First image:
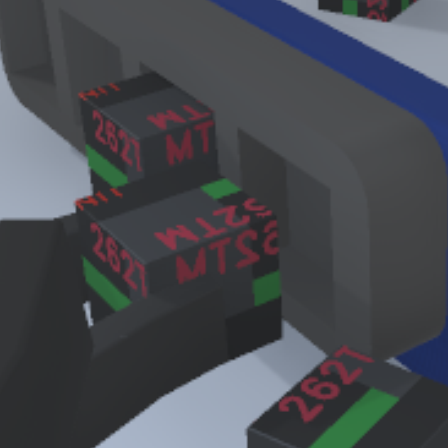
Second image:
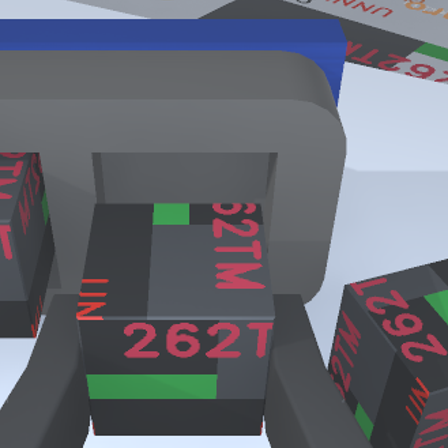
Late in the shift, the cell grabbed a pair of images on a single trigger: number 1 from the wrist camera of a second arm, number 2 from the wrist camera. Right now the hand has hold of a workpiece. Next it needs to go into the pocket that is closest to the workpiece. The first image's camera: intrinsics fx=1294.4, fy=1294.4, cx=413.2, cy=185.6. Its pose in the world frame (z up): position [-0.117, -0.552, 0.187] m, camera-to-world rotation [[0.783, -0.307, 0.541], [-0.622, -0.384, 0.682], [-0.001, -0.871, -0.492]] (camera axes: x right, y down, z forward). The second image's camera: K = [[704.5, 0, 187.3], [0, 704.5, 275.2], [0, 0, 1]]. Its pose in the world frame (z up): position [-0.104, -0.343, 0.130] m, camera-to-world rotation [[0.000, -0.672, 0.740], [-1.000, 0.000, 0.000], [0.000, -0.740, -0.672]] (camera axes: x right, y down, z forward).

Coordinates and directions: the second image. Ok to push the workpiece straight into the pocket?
Yes. It's lined up and straight, so slide it straight in.
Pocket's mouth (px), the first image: (285, 227)
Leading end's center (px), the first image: (242, 247)
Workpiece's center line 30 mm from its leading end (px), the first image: (116, 295)
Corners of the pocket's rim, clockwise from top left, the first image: (237, 126), (330, 188), (335, 331), (247, 261)
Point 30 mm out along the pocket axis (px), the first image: (165, 274)
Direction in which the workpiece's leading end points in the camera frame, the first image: [0.78, -0.30, 0.54]
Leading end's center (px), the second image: (178, 265)
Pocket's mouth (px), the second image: (184, 226)
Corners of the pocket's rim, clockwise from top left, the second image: (91, 152), (277, 152), (264, 288), (106, 288)
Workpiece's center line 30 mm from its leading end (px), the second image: (176, 381)
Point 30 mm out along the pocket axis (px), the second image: (184, 330)
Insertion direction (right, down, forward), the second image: [0.00, -0.67, 0.74]
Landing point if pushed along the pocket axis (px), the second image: (179, 231)
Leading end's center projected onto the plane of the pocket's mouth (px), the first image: (282, 231)
